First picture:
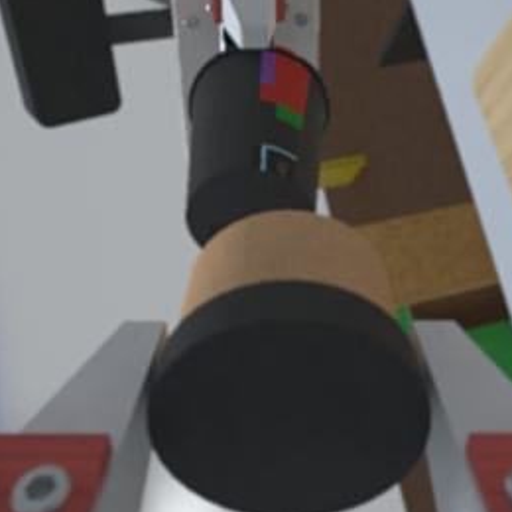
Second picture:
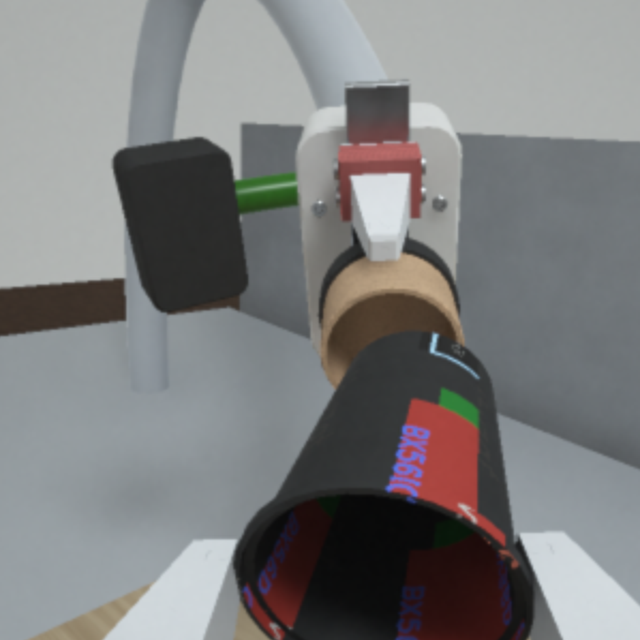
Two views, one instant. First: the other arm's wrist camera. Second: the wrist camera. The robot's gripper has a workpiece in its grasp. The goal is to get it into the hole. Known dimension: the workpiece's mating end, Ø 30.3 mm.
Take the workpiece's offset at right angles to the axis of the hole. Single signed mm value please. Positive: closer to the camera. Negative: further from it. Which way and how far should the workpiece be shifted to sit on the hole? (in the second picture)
-9
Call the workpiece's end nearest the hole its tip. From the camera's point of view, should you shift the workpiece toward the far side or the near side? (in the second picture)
The far side
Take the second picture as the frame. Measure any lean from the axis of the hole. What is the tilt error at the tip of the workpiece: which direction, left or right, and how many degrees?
Right, 10°
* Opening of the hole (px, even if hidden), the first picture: (288, 295)
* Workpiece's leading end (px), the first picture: (250, 221)
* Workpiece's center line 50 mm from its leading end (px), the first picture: (259, 111)
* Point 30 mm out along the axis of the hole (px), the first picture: (288, 213)
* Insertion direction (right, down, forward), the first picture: [0.00, 0.47, -0.88]
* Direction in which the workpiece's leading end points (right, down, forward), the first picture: [0.00, 0.62, -0.79]
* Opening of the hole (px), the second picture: (392, 353)
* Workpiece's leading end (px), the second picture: (417, 397)
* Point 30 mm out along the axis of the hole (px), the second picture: (397, 424)
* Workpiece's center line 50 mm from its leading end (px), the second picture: (379, 593)
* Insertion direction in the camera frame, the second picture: [0.01, -0.57, 0.82]
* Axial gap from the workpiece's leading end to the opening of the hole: 33 mm
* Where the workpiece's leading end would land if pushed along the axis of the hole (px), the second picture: (407, 321)
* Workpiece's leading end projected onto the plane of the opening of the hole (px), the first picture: (240, 312)
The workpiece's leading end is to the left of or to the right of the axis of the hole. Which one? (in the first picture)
Left
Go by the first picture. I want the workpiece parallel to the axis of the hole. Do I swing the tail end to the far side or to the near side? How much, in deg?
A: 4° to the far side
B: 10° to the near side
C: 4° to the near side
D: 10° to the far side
D
